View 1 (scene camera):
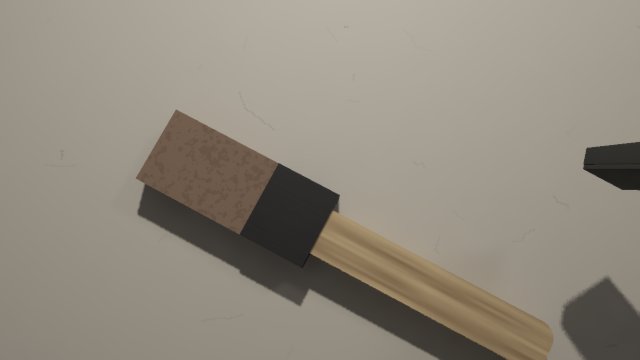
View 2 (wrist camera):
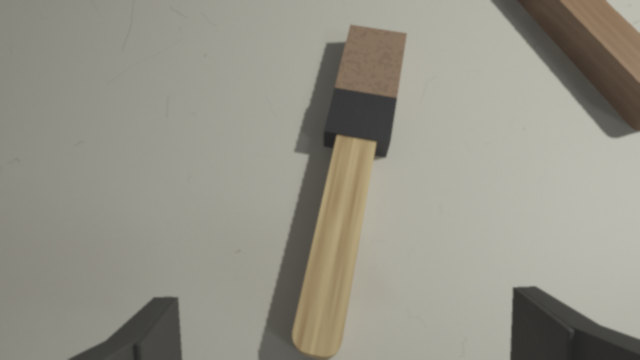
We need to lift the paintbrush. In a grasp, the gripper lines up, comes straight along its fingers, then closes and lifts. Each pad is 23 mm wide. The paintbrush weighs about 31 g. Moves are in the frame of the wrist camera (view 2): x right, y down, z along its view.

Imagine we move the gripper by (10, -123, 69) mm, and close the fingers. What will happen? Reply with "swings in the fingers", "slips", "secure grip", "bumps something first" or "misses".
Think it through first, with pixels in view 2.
Open fingertips: (251, 11) and (463, 8)
Their height above the table: 37 mm
Way in: clear.
Between the pads: nothing. They close 22 mm short of it.
Answer: misses

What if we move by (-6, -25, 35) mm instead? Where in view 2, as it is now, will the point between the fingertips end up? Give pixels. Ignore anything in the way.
(325, 229)

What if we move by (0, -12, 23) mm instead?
(343, 272)
